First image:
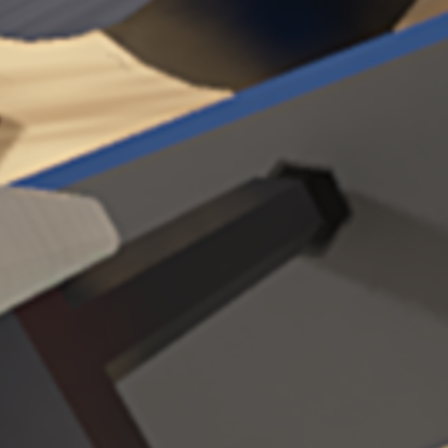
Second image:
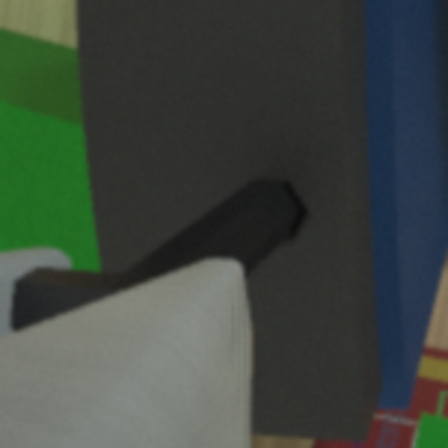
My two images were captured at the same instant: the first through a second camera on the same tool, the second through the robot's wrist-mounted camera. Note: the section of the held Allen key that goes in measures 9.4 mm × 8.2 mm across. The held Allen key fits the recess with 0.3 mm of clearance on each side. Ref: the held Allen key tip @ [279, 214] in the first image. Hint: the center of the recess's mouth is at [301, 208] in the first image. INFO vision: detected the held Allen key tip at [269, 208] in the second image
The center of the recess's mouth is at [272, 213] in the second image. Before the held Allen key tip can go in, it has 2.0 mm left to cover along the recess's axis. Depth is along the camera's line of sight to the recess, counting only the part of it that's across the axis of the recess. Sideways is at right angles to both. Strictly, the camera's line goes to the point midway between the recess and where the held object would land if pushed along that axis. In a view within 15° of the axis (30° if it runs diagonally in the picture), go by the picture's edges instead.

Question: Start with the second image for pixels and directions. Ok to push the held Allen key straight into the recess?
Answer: No. Swing the held Allen key's tail end 5 deg right, pivoting on its tip. Roll it 2 deg clockwise, as seen from its tail end. Shift the held Allen key 1 mm down in the image. Then slide it straight in.
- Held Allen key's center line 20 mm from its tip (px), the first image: [173, 278]
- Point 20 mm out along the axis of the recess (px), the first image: [198, 251]
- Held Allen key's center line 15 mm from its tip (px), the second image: [228, 242]
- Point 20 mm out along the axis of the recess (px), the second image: [229, 264]
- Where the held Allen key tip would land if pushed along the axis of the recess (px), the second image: [273, 204]
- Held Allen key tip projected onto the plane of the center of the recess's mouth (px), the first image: [288, 210]
